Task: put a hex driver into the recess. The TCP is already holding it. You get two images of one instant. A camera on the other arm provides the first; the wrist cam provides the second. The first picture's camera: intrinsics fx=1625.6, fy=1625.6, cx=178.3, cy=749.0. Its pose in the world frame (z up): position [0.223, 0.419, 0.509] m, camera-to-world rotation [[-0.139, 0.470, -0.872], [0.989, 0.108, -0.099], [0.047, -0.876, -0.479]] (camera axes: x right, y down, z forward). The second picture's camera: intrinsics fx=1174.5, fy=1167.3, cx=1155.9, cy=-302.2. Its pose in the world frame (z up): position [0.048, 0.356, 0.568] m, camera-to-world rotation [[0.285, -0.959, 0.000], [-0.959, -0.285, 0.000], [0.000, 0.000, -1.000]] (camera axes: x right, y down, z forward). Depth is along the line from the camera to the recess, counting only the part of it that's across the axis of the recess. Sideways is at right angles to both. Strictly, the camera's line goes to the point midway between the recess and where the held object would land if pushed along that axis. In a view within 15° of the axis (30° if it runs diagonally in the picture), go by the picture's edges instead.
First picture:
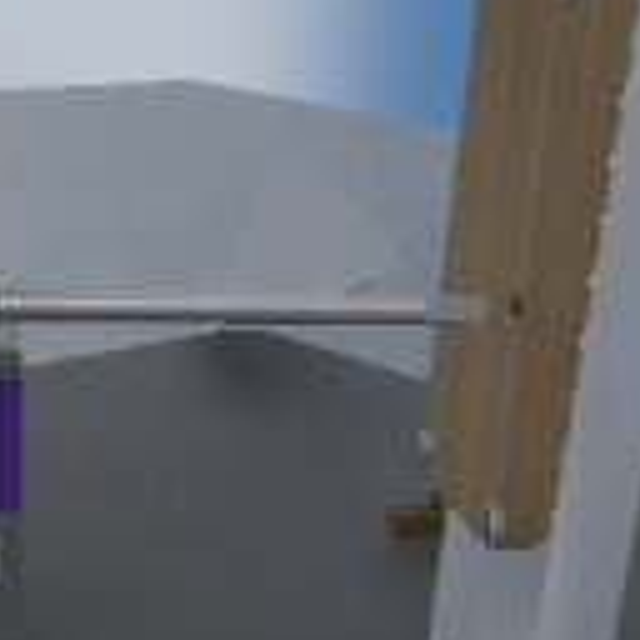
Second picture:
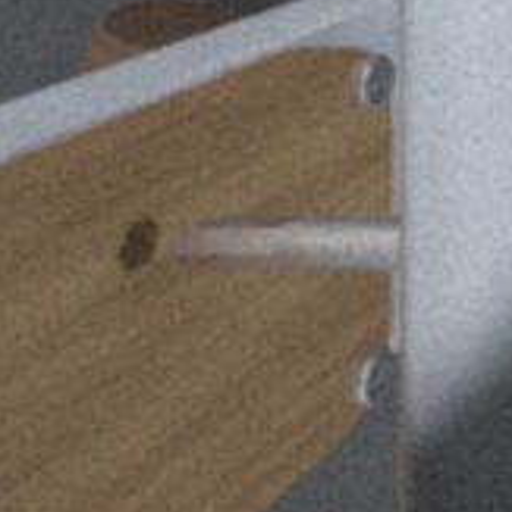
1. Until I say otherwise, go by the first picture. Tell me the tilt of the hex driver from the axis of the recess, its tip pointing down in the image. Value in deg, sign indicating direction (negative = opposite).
0.0
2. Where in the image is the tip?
(486, 310)
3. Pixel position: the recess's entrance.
(515, 310)
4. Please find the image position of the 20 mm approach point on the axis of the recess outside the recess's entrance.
(389, 309)
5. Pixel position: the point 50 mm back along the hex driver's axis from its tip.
(163, 306)
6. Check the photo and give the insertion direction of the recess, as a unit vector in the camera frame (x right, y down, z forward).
[0.99, -0.03, 0.15]
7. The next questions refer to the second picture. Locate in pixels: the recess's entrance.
(144, 243)
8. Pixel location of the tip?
(191, 243)
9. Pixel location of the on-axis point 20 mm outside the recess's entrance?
(344, 243)
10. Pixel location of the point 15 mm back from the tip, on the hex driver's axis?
(341, 243)
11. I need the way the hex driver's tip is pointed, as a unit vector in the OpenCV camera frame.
[-1.00, 0.00, 0.00]
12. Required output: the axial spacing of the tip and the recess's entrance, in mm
4.7 mm
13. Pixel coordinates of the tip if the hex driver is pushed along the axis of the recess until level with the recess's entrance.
(144, 243)
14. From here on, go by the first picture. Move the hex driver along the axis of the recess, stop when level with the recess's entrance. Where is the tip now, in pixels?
(515, 310)
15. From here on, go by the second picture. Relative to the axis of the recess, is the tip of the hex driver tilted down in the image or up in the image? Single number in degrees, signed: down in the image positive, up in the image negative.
0.0
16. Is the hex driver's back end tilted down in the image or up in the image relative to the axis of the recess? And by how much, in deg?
0.0 degrees
